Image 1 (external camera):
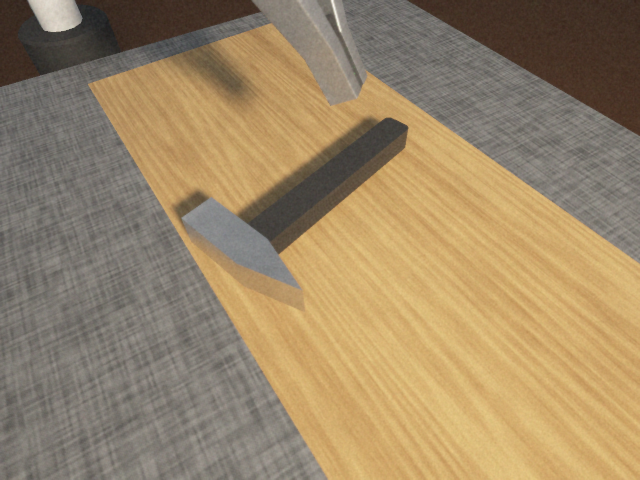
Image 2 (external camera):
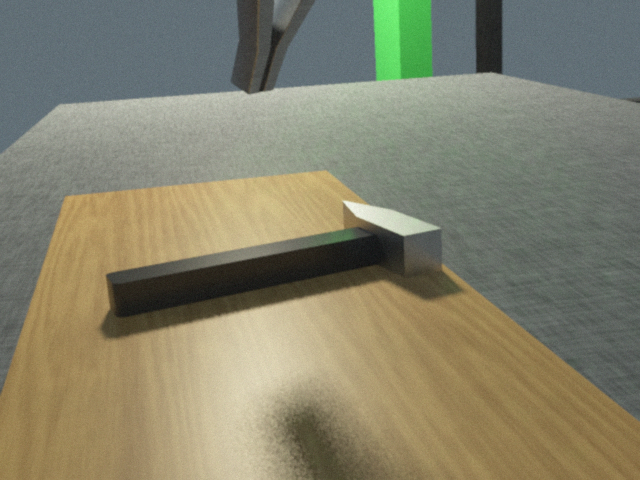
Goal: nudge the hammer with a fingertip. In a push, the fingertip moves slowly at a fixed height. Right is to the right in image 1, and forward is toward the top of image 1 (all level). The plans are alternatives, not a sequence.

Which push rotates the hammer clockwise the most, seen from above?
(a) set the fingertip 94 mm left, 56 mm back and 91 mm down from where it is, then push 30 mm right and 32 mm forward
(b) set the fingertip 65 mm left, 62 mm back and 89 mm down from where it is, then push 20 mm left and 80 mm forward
(b)

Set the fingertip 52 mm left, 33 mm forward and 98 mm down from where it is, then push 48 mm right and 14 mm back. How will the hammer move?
It slides, and turns clockwise by about 25° (seen from above).

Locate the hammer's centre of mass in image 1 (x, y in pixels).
(249, 242)

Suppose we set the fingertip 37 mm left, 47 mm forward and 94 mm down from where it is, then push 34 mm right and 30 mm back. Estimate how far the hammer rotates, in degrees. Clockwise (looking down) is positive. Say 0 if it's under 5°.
26

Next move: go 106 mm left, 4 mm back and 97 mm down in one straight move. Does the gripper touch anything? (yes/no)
yes

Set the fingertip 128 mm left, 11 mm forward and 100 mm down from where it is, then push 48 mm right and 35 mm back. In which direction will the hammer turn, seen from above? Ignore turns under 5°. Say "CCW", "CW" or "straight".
CCW
